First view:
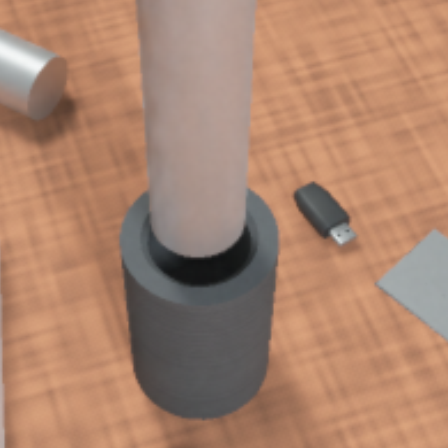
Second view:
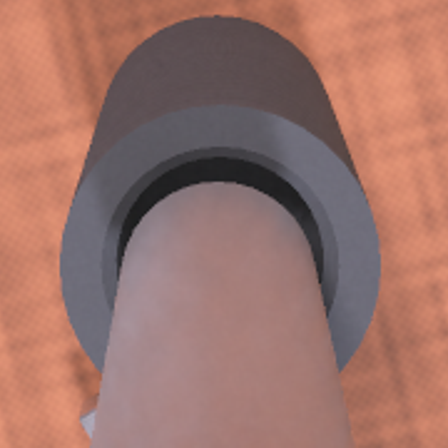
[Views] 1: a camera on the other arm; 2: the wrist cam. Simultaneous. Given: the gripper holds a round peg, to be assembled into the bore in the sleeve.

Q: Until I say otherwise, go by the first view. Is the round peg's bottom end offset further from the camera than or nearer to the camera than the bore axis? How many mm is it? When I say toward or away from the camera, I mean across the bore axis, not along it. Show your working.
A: The first view: tip at (197, 217), bore at (199, 237)
The second view: tip at (218, 279), bore at (220, 265)
Let g be the gap along the axis, d the offset away from the first view's camera, and s the offset to the right in the first view
s ≈ -0.4 mm
In the first view it looks 5.4 mm out along the axis: 0.57 g + 0.82 d = 5.4
In the second view it looks 1.7 mm out along the axis: 0.34 g - 0.94 d + 0.09 s = 1.7
Solving: g = 8.0 mm, d = 1.0 mm
Answer: 1.0 mm further
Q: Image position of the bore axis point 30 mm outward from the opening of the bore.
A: (198, 172)
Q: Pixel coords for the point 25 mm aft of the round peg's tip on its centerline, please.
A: (197, 162)
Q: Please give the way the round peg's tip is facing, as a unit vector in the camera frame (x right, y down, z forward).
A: [0.03, 0.58, 0.81]
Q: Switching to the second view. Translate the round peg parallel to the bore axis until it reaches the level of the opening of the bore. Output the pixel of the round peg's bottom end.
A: (217, 258)
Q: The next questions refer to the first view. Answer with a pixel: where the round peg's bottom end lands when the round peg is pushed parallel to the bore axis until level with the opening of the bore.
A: (197, 234)
